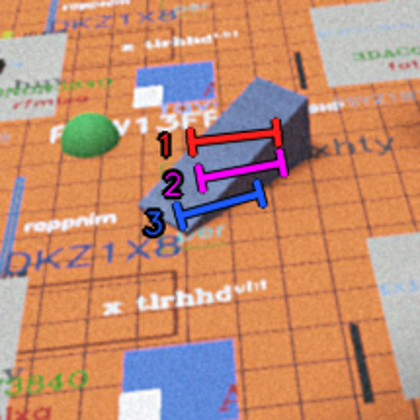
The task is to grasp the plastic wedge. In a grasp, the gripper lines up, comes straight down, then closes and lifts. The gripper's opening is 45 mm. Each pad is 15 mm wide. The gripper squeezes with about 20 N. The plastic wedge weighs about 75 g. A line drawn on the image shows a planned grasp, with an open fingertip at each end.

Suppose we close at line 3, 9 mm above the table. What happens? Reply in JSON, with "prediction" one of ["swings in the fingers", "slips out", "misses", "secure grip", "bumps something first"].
{"prediction": "slips out"}
